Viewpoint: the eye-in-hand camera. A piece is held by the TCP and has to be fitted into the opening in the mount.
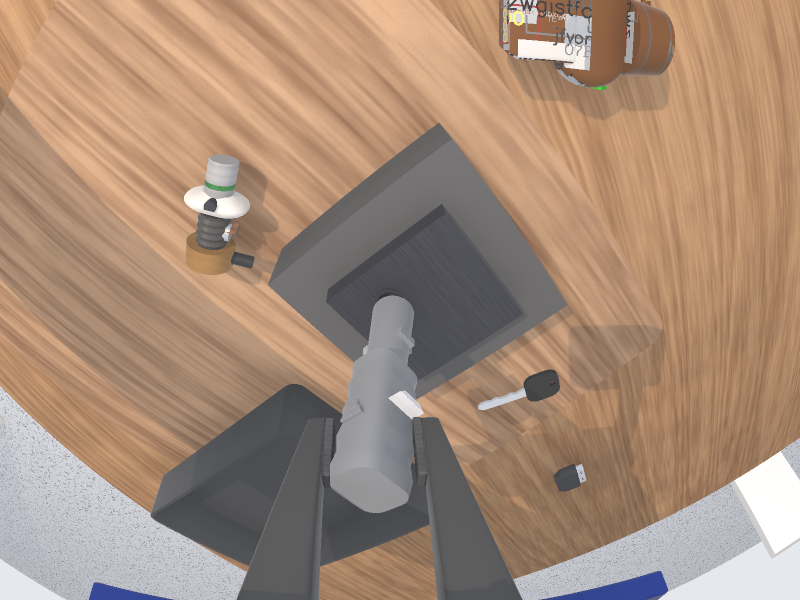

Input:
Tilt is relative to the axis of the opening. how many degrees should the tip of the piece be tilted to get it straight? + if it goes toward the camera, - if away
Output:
+3°
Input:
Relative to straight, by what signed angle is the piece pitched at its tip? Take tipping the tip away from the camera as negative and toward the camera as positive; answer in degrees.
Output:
-3°
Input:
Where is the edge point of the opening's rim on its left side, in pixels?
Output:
[376, 303]
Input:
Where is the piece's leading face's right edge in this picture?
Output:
[405, 302]
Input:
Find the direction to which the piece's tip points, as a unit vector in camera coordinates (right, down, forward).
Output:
[0.06, -0.50, 0.87]
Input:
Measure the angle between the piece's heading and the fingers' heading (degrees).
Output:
7
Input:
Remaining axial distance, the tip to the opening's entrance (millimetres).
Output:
0.7 mm
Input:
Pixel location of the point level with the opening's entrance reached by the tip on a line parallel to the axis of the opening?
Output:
[394, 302]
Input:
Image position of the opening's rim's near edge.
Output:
[388, 292]
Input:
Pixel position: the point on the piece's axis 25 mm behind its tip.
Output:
[390, 338]
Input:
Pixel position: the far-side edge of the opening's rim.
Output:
[389, 312]
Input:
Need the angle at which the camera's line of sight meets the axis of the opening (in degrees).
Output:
33
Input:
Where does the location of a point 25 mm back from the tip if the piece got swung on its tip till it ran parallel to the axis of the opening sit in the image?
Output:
[398, 340]
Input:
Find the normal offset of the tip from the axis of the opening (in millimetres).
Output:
2.4
